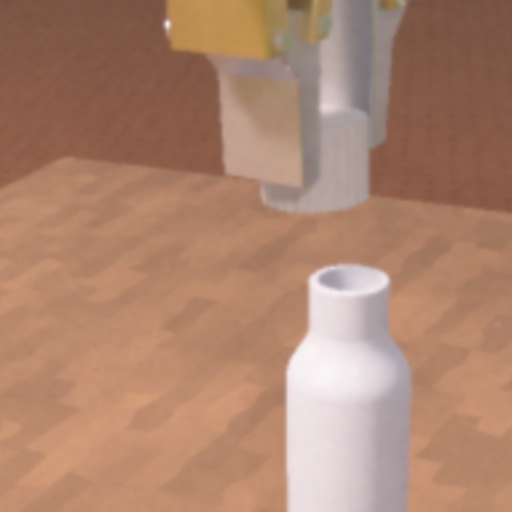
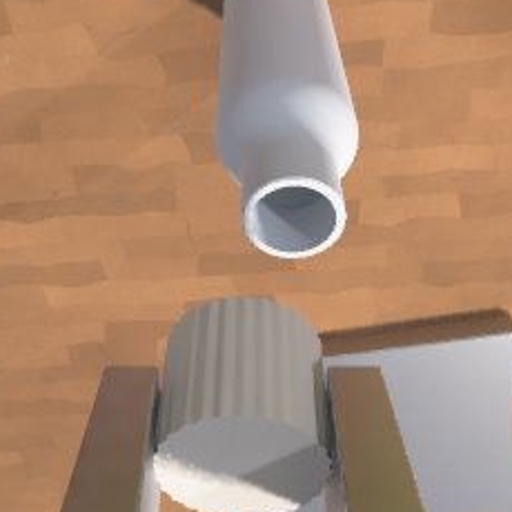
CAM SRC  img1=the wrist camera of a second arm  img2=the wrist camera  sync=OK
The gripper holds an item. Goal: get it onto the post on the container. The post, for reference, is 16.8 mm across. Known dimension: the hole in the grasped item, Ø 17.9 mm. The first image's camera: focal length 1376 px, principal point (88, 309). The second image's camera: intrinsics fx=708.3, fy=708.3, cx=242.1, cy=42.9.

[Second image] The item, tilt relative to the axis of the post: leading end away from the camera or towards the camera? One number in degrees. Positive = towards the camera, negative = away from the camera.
2.3
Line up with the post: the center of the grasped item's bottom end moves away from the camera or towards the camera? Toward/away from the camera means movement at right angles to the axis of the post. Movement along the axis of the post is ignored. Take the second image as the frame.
Towards
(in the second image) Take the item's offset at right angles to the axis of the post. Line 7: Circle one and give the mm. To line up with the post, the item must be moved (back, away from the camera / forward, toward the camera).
Forward, toward the camera, 12.3 mm
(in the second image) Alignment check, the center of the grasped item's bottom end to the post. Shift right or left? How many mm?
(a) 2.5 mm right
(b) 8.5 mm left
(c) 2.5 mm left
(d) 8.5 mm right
d
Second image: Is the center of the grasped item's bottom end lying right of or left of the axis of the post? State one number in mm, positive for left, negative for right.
8.5
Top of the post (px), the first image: (349, 279)
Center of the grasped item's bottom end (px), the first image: (315, 196)
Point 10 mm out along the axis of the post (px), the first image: (350, 235)
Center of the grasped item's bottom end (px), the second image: (244, 350)
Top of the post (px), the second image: (293, 220)
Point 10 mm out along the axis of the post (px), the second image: (297, 265)
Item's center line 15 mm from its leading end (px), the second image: (242, 448)
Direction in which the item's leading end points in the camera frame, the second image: [0.02, -0.49, 0.87]
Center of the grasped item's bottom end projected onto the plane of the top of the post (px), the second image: (244, 278)
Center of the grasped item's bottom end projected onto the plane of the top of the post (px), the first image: (315, 257)
